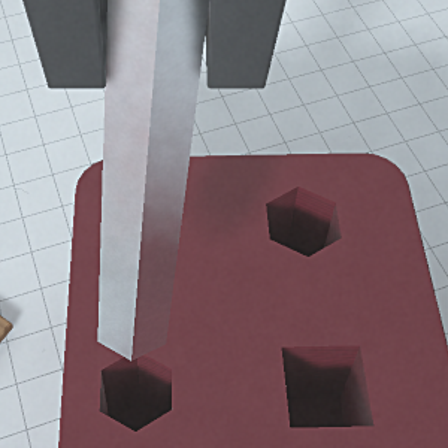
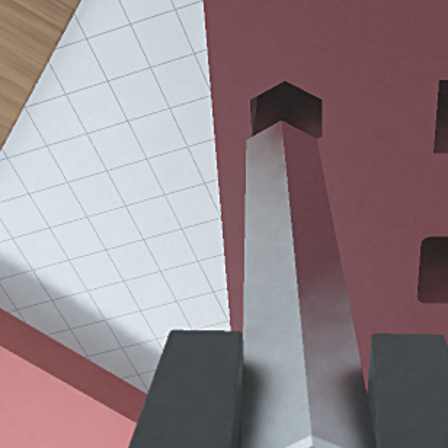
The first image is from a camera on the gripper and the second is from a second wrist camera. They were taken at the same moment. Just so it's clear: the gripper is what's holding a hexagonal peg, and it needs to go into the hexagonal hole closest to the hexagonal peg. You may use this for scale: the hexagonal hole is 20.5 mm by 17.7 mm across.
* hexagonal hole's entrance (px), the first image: (136, 389)
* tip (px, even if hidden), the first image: (132, 327)
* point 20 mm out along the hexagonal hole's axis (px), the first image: (133, 356)
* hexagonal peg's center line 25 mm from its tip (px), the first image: (137, 261)
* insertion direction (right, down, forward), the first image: [0.00, 0.66, 0.75]
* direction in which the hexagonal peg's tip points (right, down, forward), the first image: [-0.08, 0.75, 0.66]
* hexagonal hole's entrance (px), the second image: (286, 118)
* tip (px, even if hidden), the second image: (281, 157)
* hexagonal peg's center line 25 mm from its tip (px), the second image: (285, 206)
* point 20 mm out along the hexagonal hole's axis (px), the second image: (283, 157)
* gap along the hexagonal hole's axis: 27 mm
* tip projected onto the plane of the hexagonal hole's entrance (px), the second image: (286, 104)
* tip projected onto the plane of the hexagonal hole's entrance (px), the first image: (136, 373)
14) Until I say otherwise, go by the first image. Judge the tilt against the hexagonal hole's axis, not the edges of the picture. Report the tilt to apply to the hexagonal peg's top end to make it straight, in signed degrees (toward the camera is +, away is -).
+7°
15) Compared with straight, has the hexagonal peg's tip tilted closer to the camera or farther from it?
Closer to the camera.
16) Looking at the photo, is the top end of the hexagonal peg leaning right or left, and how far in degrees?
Right, 5°
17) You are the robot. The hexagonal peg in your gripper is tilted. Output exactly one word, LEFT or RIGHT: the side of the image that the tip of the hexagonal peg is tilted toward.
LEFT
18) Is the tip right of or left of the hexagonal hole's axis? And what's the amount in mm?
0 mm
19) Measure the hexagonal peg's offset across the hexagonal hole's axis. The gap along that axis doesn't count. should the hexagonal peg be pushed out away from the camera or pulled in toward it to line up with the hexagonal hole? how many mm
pulled in toward the camera, 4 mm
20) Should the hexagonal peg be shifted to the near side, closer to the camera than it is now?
Yes
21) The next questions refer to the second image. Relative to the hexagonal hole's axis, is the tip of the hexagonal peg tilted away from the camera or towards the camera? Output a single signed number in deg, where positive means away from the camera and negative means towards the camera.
7
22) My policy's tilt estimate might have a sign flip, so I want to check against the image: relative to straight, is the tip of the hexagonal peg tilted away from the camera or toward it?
The tip is tilted away from the camera.
